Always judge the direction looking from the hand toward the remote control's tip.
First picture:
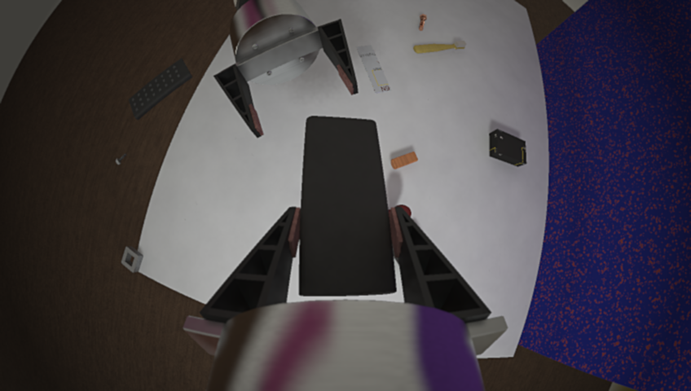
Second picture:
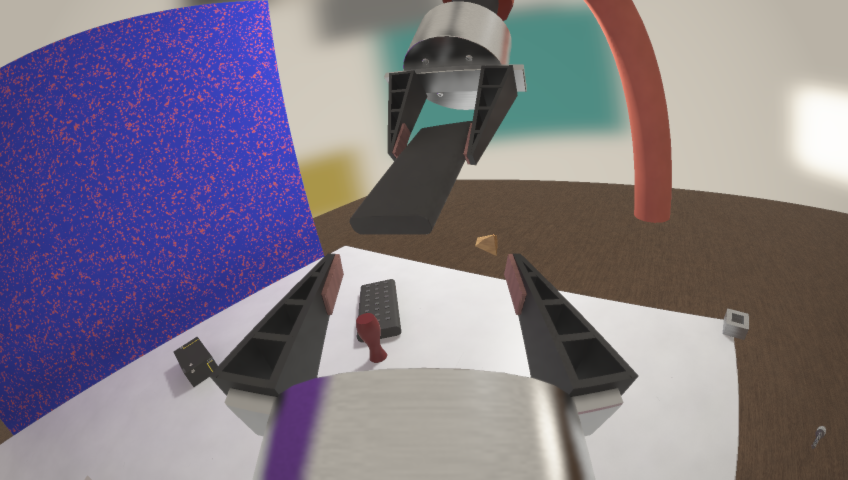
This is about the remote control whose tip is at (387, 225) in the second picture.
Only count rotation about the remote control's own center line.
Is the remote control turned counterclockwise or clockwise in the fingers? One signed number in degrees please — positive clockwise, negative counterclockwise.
8
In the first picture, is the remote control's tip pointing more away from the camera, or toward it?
away
